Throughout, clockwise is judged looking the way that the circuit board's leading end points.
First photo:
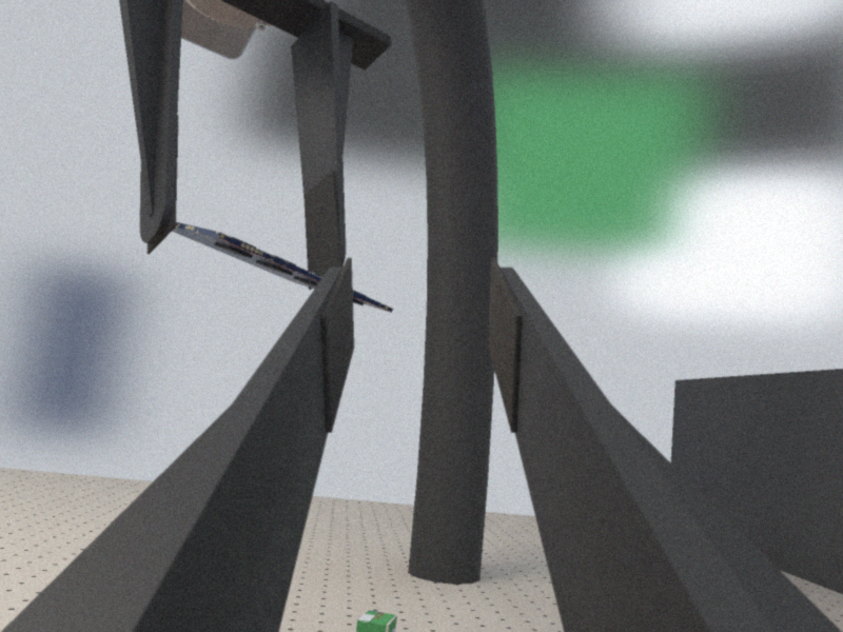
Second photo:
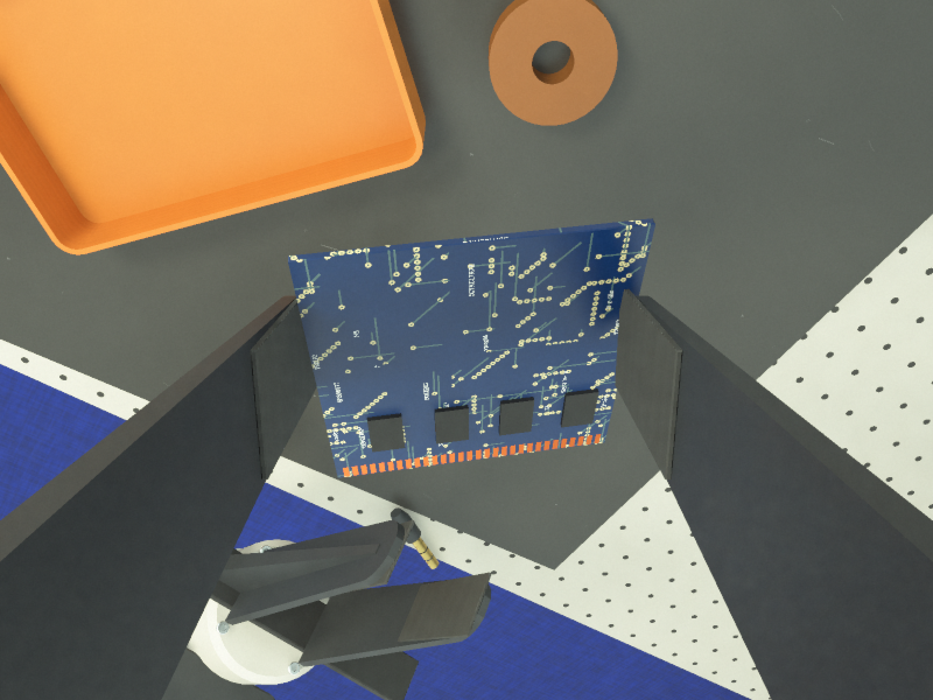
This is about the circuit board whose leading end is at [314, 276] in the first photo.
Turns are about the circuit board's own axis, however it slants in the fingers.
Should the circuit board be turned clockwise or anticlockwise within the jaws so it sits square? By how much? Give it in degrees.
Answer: clockwise, 9 degrees
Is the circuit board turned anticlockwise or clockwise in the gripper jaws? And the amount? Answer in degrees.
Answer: anticlockwise, 9 degrees
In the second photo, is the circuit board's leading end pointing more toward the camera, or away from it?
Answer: away
